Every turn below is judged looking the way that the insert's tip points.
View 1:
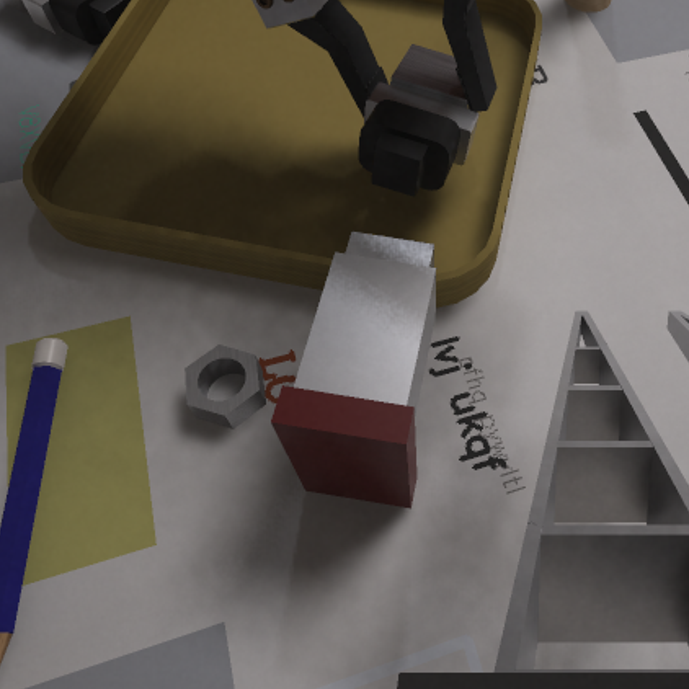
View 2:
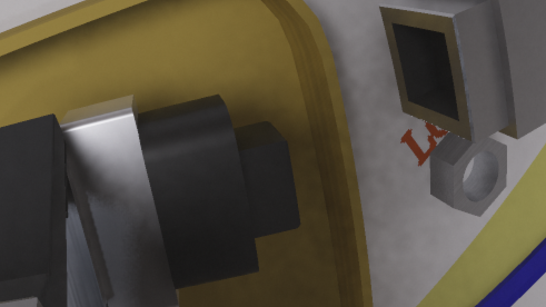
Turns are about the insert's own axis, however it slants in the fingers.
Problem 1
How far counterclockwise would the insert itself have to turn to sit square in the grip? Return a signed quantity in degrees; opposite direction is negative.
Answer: -30
